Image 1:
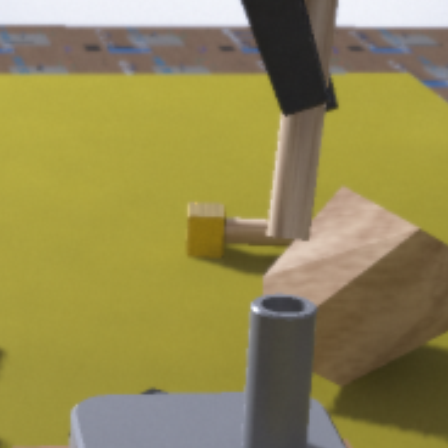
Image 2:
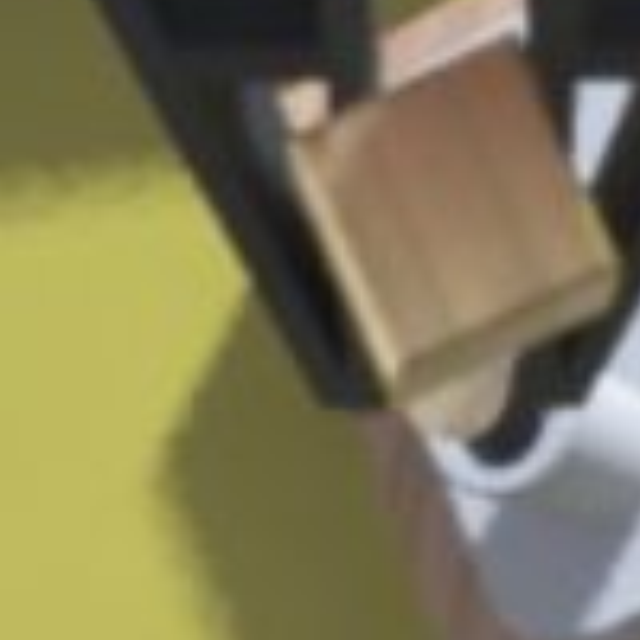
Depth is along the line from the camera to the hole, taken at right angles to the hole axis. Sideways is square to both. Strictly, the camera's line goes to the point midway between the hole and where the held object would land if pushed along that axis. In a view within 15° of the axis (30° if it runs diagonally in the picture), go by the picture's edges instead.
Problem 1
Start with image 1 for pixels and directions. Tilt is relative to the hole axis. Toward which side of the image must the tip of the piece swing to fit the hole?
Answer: Right
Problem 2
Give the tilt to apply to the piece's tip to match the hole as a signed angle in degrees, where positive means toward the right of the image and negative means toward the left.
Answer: +3°
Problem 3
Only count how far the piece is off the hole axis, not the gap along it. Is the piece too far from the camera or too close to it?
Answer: Too far from the camera, by 0.9 mm.
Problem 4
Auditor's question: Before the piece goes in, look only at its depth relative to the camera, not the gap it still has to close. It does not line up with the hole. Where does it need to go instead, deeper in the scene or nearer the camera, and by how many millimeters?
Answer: Nearer the camera, 0.9 mm
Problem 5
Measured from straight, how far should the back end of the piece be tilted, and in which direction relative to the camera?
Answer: 19°, toward the camera
